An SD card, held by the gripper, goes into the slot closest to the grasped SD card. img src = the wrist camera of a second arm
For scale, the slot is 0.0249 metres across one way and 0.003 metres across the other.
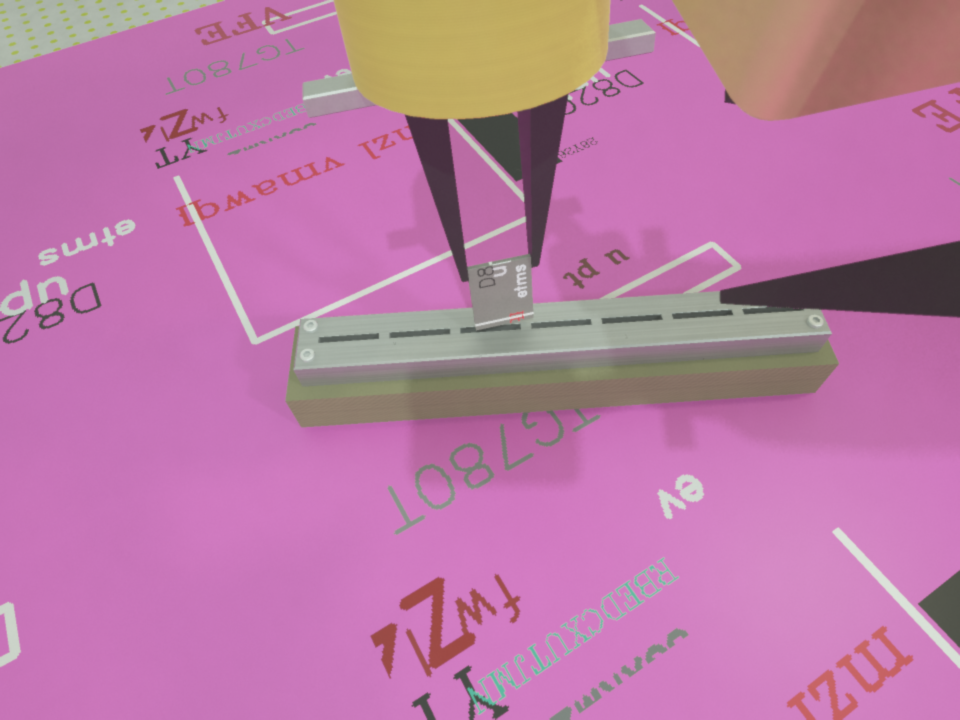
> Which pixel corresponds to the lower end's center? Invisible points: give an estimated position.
(504, 322)
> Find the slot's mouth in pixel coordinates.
(490, 328)
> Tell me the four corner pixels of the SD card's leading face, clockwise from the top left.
(475, 327), (532, 314), (533, 318), (476, 330)
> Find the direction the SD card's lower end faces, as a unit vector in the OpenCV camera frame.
[0.10, 0.66, 0.75]
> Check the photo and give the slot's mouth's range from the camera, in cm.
25.4 cm
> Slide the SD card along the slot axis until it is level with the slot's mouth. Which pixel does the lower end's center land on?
(504, 327)
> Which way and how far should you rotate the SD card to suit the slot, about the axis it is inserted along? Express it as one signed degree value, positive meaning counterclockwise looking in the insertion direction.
-9°
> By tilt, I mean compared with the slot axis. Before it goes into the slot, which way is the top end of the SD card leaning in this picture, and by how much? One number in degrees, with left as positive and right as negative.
4°
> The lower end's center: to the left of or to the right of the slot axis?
Right
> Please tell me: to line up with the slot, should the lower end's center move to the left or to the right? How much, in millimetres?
Left, 5.7 mm
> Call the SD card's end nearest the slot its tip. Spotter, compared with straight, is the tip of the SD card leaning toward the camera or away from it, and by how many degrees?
Toward the camera, 8°
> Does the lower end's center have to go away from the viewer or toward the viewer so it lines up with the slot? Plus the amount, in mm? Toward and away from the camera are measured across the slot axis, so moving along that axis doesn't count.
0.0 mm
